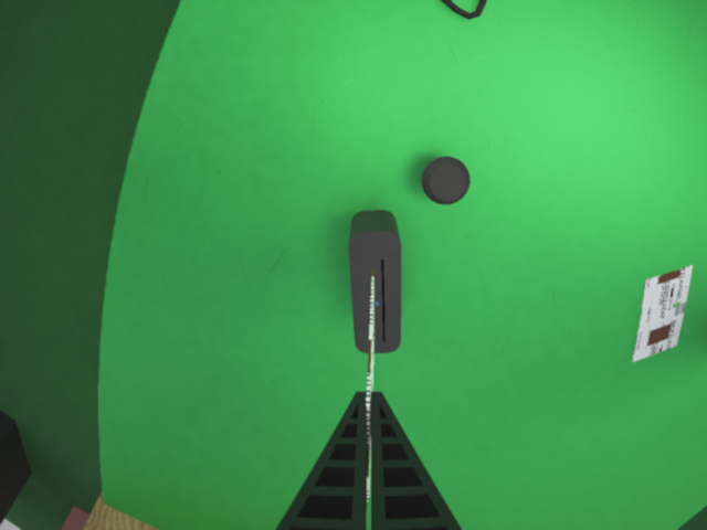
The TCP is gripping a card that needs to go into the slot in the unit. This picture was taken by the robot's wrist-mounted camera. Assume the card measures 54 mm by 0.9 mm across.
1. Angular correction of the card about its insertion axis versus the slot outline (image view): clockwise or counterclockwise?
counterclockwise
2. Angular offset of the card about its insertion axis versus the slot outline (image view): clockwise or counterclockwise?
clockwise
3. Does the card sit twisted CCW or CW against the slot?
It sits twisted 2° CW.
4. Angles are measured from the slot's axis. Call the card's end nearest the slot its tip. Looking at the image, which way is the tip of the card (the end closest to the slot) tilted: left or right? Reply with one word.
right
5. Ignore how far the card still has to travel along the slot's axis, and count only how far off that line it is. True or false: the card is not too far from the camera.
True
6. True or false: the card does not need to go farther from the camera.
False
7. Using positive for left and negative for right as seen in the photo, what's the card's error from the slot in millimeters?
+5.8 mm
